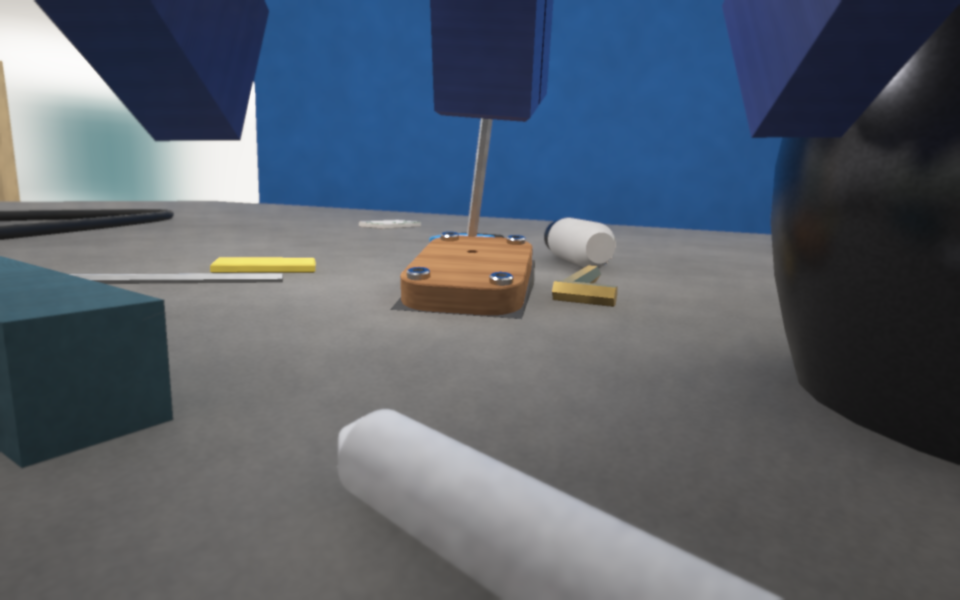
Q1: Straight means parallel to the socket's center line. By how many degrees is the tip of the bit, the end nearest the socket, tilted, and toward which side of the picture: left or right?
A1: 6° to the left
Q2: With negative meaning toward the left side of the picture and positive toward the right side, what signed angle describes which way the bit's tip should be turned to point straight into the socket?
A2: +6°
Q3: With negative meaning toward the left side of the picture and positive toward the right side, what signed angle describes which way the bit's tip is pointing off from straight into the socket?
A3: -6°
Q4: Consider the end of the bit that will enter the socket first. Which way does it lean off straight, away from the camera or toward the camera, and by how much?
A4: Away from the camera, 14°
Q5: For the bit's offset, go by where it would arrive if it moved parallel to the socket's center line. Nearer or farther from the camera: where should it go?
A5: farther
